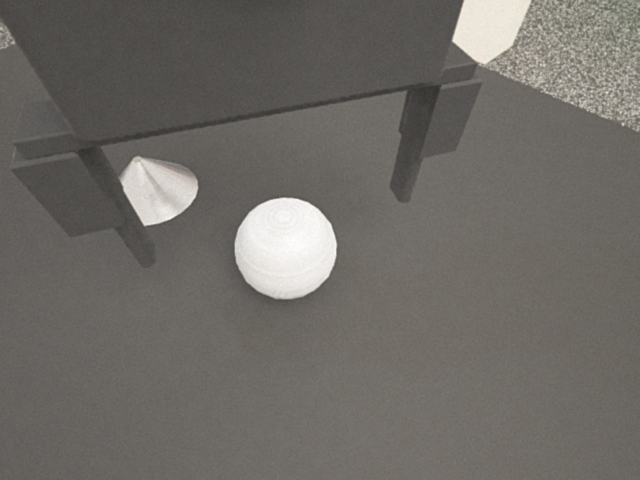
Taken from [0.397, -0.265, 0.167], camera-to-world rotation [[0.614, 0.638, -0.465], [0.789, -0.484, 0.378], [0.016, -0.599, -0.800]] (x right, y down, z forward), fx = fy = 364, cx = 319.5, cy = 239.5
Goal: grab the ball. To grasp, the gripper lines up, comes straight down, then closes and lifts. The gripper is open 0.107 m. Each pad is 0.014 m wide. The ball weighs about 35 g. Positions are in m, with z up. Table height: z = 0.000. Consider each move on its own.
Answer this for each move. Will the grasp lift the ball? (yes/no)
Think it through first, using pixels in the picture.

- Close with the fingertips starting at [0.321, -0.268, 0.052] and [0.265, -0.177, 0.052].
Open fingertips: [170, 303] and [292, 126]
Their height above the table: 0.052 m
Way in: clear.
Between the pads: nothing. They close 0.007 m short of it.
Answer: no

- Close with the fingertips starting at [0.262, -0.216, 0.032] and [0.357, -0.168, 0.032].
Open fingertips: [229, 183] and [430, 258]
Their height above the table: 0.032 m
Way in: clear.
The fingers overlap it by 0.013 m from their tips.
They meet a corner or a slope.
That's too steep for friction to hold.
Answer: no

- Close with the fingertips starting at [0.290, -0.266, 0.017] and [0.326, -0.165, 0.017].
Open fingertips: [170, 288] and [381, 232]
Their height above the table: 0.017 m
Way in: clear.
The fingers overlap it by 0.031 m from their tips.
Width at the pads: 0.047 m
Once gripped, the pads press on it head-on.
Weight: about 35 g
Center of mass: [286, 248], 0.001 m horizontally from the middle of where it's gripped
The pads can hold that.
Answer: yes
